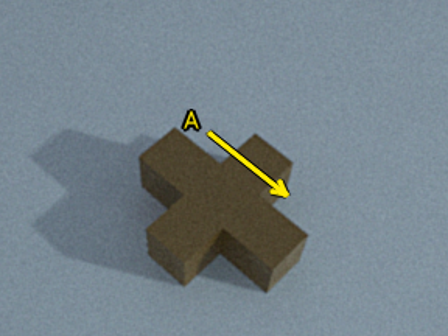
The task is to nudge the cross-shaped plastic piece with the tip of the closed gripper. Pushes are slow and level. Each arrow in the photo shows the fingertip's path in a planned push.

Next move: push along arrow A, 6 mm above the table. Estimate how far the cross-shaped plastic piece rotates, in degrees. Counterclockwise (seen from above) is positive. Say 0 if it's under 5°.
-38
